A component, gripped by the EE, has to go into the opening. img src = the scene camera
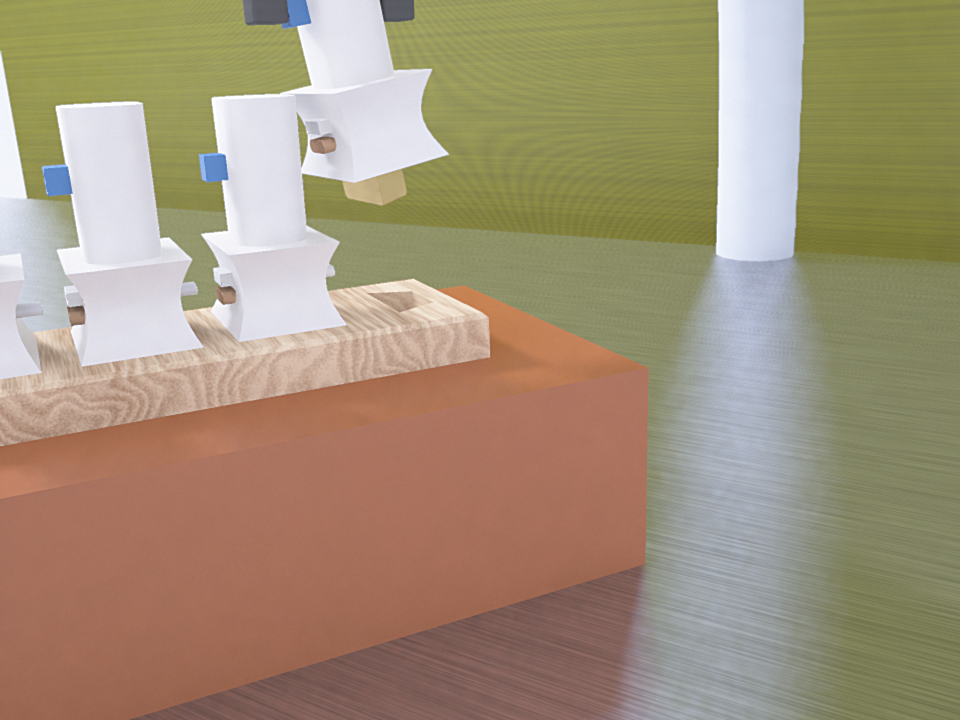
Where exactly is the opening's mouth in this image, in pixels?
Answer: (402, 299)
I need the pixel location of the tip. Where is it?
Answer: (379, 197)
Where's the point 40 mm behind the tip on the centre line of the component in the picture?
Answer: (342, 32)
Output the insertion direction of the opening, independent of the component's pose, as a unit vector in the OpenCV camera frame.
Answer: [0.04, 0.95, 0.30]
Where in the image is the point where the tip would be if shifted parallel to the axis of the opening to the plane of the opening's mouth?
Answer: (386, 301)
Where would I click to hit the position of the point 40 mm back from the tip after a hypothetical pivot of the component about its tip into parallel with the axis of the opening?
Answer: (368, 29)
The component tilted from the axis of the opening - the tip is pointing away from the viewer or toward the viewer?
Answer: away
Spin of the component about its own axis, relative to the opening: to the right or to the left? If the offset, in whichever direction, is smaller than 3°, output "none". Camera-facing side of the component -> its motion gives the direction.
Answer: right
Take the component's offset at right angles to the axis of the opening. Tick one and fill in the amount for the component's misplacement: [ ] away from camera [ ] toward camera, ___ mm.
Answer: Toward camera, 1.7 mm
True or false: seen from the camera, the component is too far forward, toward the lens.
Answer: True
